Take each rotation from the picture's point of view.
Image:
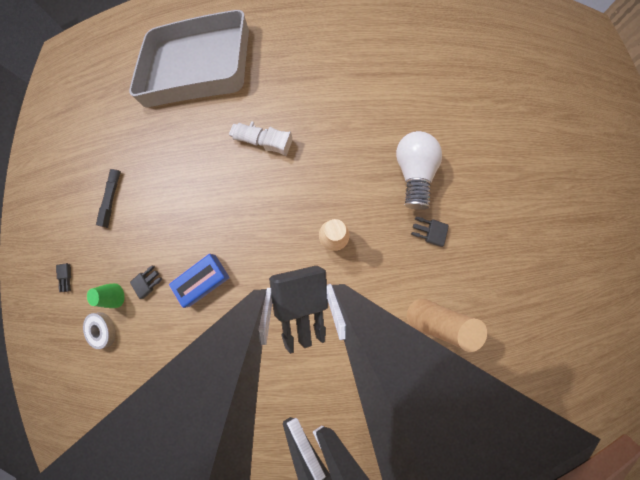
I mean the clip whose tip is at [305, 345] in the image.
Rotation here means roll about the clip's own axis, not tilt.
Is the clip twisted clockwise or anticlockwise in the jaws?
Anticlockwise
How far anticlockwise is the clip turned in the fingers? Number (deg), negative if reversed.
24
